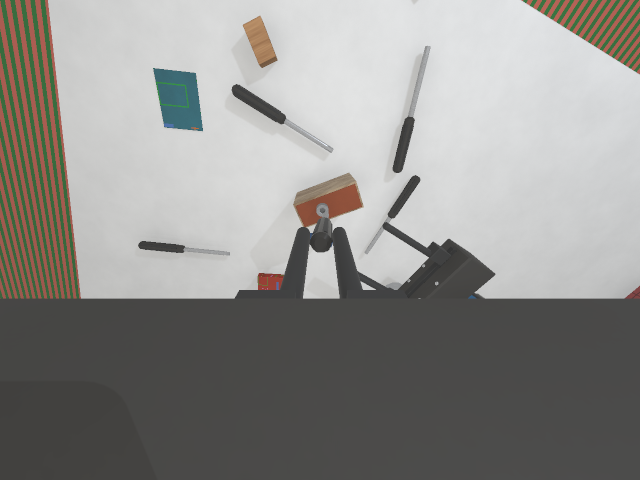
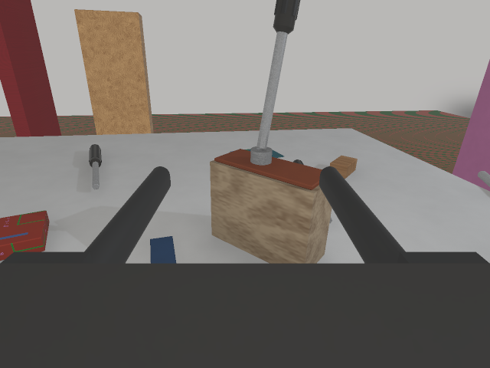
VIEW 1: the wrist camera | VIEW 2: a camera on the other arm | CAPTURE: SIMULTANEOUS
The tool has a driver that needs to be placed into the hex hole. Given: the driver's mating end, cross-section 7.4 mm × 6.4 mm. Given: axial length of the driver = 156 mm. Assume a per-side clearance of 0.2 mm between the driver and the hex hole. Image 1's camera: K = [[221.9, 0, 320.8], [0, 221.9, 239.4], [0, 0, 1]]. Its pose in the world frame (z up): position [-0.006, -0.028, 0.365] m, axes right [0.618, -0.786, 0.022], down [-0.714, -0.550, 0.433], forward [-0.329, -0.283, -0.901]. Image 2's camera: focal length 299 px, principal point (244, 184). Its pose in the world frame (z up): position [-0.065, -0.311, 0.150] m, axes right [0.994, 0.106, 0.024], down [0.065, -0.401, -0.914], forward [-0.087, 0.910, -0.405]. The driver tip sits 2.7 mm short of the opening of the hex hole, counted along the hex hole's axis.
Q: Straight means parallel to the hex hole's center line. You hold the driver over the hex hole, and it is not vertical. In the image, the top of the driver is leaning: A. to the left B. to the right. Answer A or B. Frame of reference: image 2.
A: B

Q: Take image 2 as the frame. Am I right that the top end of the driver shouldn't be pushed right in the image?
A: Yes

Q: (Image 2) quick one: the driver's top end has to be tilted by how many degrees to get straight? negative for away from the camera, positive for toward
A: +10.2°

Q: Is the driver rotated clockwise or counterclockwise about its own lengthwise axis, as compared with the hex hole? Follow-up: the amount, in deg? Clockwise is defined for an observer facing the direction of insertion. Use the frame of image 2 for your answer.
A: Can't tell exactly from this view: probably between 34.0° clockwise and 9.0° counterclockwise. I'd look again from closer, or from another side.

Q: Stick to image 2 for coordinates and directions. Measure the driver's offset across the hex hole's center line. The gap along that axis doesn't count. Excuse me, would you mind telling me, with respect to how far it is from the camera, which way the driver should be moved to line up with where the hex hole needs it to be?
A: Farther from the camera

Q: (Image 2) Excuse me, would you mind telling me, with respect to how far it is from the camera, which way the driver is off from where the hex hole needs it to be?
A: Too near the camera
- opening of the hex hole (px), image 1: (322, 210)
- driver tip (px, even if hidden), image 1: (326, 214)
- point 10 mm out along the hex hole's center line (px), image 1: (322, 213)
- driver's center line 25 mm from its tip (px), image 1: (325, 216)
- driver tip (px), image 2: (261, 148)
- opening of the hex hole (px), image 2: (261, 149)
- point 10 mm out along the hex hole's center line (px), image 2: (262, 136)
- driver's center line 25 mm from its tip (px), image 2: (267, 113)
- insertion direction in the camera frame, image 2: [-0.02, 0.91, 0.41]
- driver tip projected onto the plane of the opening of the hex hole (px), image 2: (261, 151)
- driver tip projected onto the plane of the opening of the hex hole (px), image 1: (326, 213)

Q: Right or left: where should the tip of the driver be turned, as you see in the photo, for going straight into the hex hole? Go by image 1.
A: left

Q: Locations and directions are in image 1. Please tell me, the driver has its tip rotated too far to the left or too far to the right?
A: Too far to the right.

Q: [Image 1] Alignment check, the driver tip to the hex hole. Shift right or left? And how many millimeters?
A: 4 mm left
